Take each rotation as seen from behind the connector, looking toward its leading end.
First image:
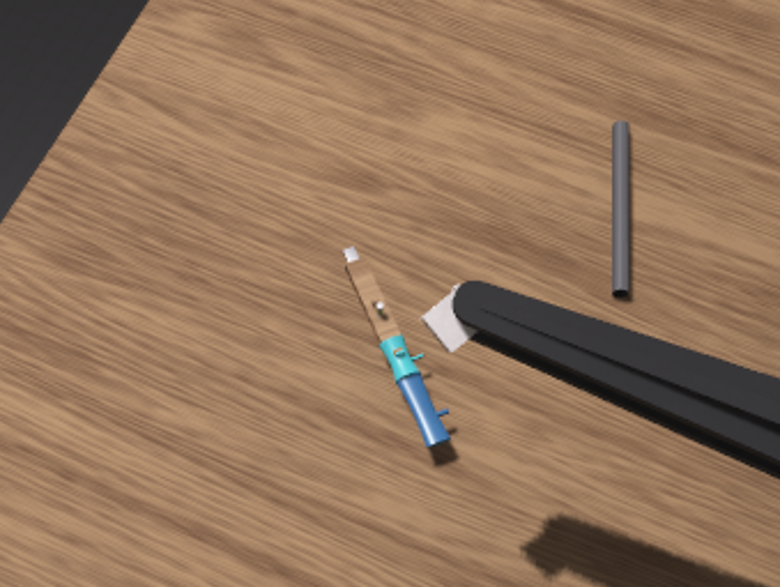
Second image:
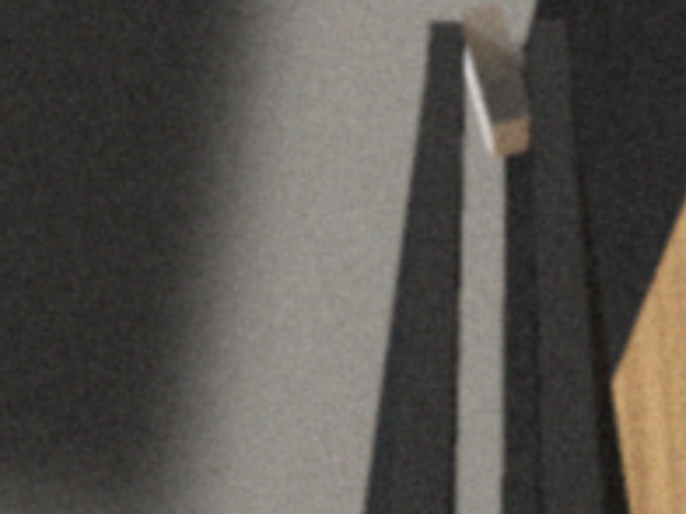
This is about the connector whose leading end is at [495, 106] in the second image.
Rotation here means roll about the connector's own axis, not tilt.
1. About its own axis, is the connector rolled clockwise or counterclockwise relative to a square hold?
Counterclockwise
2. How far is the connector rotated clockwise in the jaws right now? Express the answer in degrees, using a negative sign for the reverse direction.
-16
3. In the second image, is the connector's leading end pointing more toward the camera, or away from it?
Away
